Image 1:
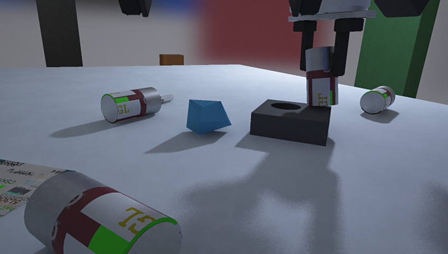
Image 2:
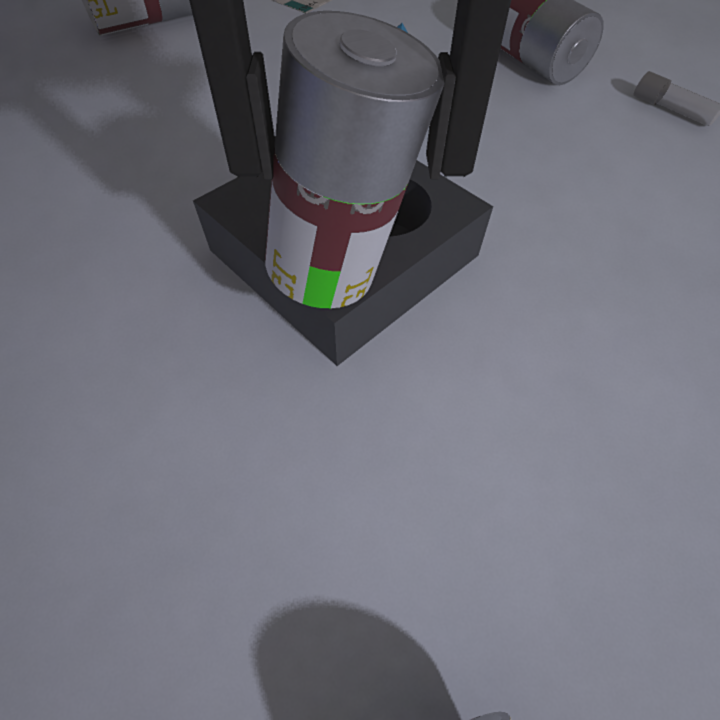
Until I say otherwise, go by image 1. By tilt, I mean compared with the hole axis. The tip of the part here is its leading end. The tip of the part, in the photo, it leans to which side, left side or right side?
right
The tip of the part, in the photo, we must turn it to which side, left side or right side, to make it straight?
left
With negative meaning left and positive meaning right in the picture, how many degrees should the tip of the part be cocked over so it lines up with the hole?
-8°
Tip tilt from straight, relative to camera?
9° toward the camera.
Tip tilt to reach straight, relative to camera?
9° away from the camera.
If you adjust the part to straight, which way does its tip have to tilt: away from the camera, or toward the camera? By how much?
Away from the camera, 9 degrees
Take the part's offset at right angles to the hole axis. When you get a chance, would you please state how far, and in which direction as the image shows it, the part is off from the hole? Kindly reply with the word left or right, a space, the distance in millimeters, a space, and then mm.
right 39.0 mm
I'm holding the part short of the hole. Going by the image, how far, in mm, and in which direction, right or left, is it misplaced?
39.0 mm, right
